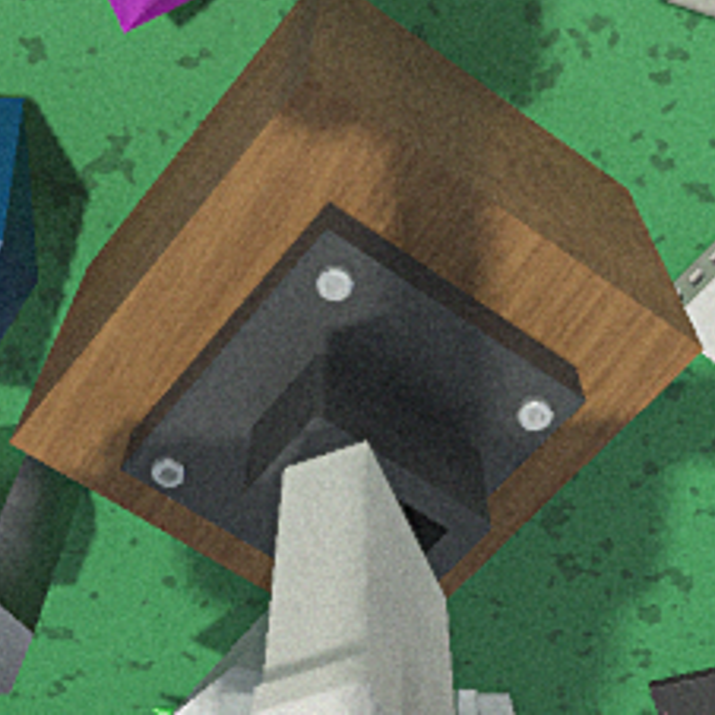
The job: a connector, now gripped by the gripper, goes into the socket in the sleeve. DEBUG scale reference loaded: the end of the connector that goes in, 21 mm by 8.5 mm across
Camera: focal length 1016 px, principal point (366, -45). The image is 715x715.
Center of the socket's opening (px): (367, 512)
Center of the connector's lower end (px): (367, 532)
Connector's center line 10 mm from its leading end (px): (367, 627)
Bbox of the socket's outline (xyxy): [283, 452, 450, 570]
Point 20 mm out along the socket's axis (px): (367, 655)
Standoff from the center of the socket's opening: 29.5 mm
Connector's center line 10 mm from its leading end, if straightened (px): (367, 627)
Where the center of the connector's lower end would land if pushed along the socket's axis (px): (367, 336)
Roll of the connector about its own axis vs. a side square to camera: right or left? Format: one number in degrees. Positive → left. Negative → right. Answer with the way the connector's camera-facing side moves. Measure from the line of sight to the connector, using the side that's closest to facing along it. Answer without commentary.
+22
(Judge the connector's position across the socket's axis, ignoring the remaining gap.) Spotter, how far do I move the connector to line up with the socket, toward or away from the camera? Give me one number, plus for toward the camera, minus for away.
-28.1 mm
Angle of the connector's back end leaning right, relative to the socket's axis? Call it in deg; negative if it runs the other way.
0
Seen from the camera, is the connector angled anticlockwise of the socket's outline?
No
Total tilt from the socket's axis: 0 degrees
